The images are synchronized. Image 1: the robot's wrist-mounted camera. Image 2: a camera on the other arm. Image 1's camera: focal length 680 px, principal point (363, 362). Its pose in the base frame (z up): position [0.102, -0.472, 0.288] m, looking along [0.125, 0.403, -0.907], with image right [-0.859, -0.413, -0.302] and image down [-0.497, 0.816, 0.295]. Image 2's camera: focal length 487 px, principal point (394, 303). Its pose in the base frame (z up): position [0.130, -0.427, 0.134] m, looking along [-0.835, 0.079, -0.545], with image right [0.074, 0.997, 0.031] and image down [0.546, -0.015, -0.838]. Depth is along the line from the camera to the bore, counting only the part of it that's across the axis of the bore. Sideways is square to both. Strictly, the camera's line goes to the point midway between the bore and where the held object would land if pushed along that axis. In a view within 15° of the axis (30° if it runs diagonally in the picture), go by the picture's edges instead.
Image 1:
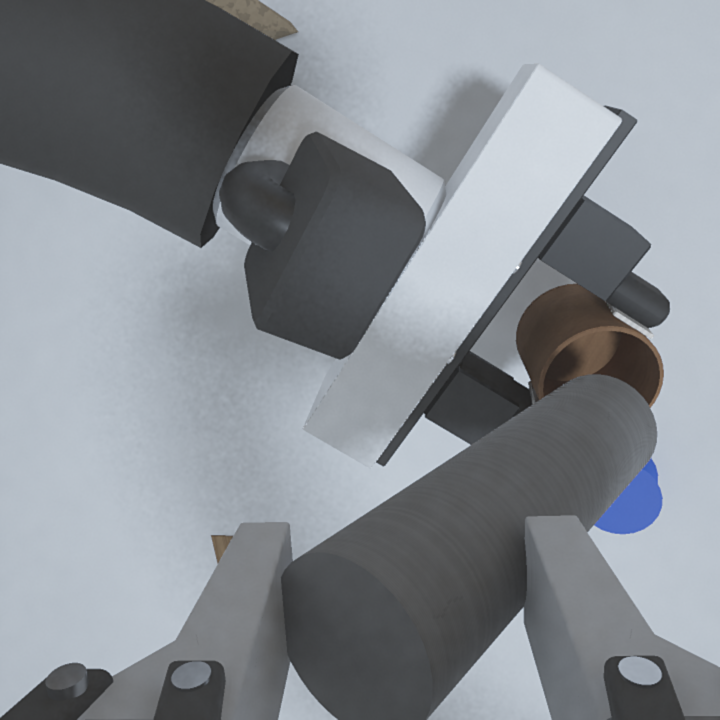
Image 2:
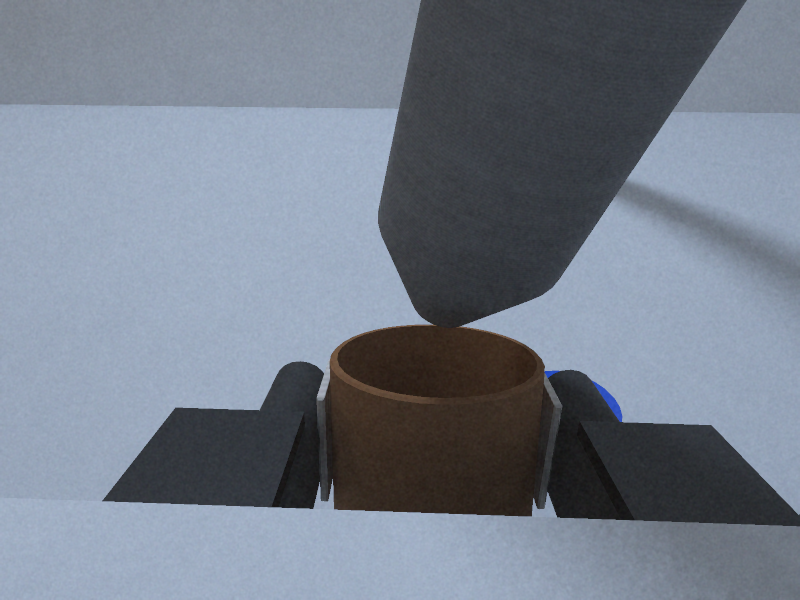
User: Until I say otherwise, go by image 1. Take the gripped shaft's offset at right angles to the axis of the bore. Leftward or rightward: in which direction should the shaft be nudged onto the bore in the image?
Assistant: Leftward

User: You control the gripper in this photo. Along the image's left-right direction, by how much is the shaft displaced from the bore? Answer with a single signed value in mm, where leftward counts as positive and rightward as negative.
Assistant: -0.7 mm

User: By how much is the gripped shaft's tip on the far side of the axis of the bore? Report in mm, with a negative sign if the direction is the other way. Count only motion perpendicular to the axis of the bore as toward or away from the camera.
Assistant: +5.5

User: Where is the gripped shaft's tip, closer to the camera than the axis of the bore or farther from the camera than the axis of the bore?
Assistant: farther

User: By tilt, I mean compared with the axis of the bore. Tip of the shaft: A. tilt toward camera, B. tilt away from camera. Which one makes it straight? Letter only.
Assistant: A

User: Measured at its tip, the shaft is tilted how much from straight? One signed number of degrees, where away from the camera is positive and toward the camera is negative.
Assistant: +30°

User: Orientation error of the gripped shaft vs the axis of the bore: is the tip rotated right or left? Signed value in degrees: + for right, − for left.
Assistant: +24

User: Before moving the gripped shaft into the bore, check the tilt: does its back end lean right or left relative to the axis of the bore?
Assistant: left
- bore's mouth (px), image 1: (601, 383)
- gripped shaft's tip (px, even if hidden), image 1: (620, 409)
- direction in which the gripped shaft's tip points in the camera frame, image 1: [0.61, -0.23, 0.76]
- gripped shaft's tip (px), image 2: (443, 300)
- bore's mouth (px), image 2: (435, 354)
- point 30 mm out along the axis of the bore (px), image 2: (440, 184)
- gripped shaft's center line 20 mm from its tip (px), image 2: (476, 221)
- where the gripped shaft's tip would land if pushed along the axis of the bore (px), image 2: (441, 345)
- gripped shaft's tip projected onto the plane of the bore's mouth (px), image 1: (611, 395)

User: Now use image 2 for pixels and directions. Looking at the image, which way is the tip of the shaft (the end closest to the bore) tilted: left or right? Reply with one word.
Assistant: left

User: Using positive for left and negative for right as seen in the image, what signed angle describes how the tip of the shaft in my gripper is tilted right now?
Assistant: 13°
